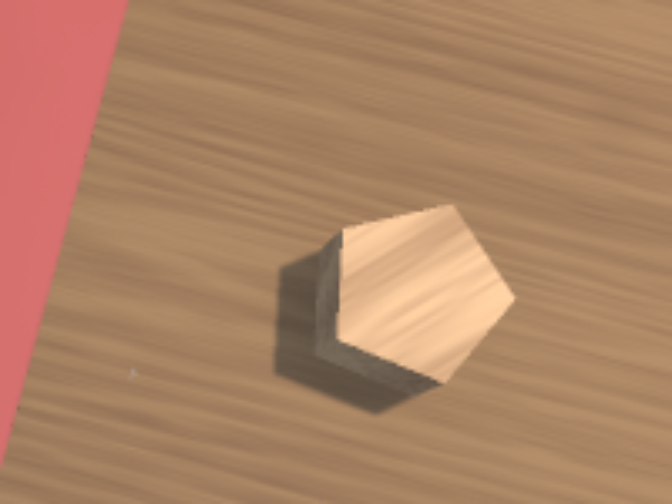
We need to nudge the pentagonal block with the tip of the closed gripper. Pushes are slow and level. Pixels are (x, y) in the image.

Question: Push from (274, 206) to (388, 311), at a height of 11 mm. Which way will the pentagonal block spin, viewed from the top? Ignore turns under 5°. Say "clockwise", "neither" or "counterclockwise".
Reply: counterclockwise
